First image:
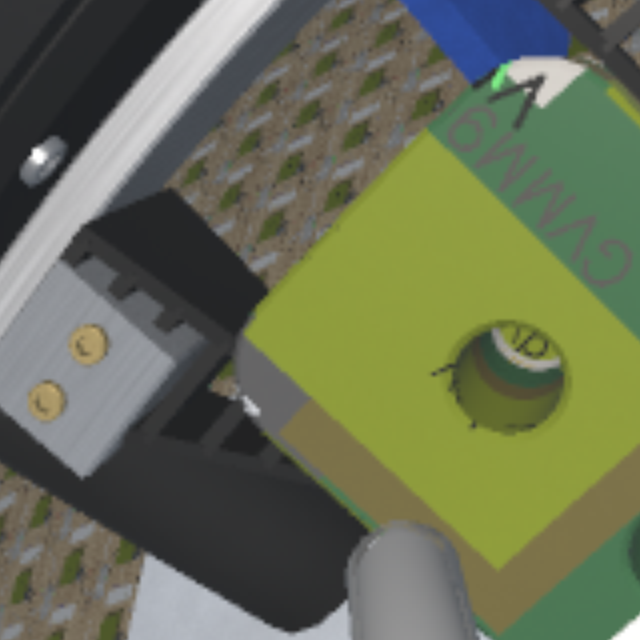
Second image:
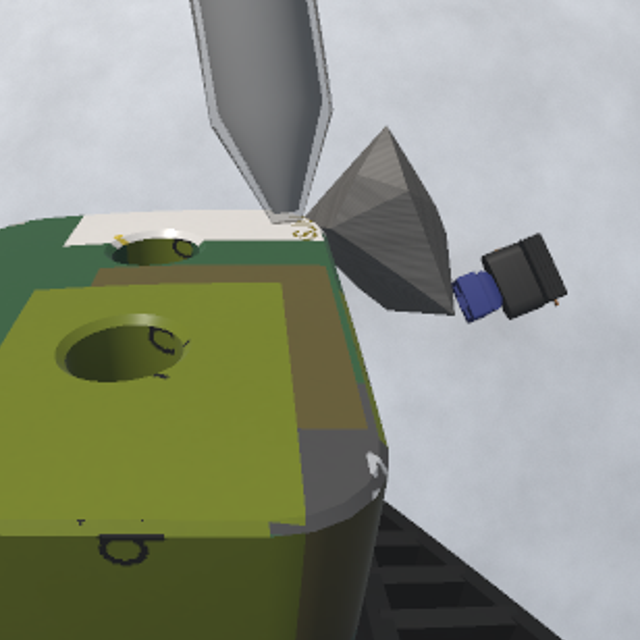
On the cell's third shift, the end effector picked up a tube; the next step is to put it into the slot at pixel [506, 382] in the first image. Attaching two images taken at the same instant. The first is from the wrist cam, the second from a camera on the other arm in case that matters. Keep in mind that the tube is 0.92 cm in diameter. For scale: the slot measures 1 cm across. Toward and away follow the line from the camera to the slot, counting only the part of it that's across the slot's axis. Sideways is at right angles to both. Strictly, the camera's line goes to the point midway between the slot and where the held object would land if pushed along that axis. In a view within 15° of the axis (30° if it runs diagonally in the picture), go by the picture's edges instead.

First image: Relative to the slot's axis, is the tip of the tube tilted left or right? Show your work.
Tip at (396, 531)
10 mm back along its center line: (405, 583)
If it were straight, that would be at (370, 578)
The difference has a component of 32.9 px right
At about 12.57 px/mm, that's 32.9 / 12.57 = 2.6 mm
Its back end leans asin(2.6 / 10) = 15° that way, so its tip points left
Answer: left
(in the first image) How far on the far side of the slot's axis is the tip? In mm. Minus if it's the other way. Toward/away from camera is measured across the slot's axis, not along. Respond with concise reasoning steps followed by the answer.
The first image: tip at (396, 531), slot at (506, 382)
The second image: tip at (287, 221), slot at (122, 344)
Let g be the gap along the axis, d the offset away from the first image's camera, and s the offset to the right in the first image
s ≈ -2.1 mm
In the first image it looks 15.5 mm out along the axis: 0.28 g + 0.96 d + 0.03 s = 15.5
In the second image it looks 8.2 mm out along the axis: 0.88 g + 0.03 d + 0.48 s = 8.2
Solving: g = 10.0 mm, d = 13.3 mm
Answer: 13.3
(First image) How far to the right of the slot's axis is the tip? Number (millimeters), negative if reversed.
-2.1
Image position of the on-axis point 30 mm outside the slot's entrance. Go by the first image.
(447, 495)
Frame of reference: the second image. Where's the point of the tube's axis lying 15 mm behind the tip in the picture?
(258, 34)
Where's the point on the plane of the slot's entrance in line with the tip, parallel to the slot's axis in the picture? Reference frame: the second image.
(283, 333)
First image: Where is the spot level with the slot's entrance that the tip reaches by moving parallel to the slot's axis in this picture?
(418, 492)
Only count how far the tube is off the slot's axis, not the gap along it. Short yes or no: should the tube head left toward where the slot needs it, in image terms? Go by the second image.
Yes
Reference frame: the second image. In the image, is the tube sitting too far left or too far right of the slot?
Right
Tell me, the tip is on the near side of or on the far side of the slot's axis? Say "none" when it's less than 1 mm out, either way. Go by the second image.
none
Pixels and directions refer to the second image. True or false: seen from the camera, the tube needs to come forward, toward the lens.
True
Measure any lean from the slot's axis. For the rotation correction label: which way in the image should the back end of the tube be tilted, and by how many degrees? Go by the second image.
Right, 8°
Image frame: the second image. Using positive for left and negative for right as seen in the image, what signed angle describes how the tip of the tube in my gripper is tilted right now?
-8°
